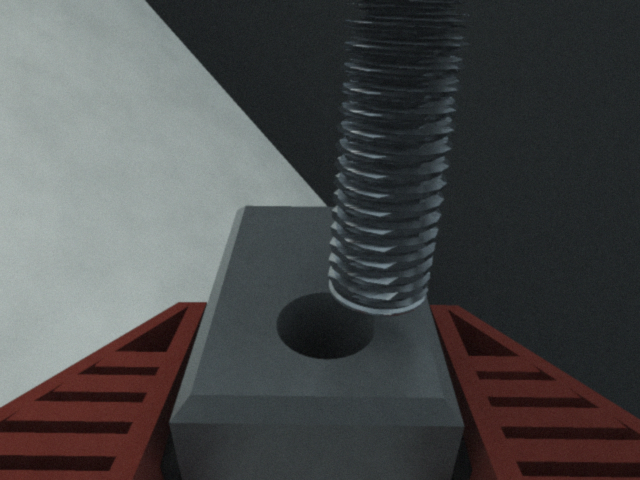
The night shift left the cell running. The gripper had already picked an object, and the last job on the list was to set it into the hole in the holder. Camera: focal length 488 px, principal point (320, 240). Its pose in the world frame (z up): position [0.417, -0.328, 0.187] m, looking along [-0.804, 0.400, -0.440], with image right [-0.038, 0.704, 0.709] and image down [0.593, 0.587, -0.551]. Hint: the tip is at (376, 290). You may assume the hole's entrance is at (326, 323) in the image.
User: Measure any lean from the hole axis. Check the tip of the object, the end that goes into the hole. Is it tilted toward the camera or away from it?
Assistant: Toward the camera

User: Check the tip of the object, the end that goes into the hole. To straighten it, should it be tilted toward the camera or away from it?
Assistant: Away from it
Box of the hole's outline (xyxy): [276, 292, 375, 359]

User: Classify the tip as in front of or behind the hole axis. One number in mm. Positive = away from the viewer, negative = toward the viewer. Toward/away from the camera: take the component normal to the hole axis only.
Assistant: 1

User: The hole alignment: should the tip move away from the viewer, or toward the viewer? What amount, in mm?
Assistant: 1 mm toward
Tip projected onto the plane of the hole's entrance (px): (373, 321)
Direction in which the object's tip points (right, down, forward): [-0.04, 0.90, 0.44]

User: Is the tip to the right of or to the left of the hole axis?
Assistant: Right

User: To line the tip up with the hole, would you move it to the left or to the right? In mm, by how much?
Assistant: 4 mm left

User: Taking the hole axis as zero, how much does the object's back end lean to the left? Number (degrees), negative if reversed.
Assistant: -1.4

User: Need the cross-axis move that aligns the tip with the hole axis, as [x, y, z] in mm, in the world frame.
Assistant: [0.3, -2.8, -2.8]
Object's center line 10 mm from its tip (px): (390, 169)

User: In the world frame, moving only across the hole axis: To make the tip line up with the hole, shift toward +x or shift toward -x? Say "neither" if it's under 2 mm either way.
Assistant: neither
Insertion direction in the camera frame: [-0.01, 0.85, 0.52]

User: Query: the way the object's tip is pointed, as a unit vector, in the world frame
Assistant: [0.18, 0.67, -0.72]
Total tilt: 5.5 deg
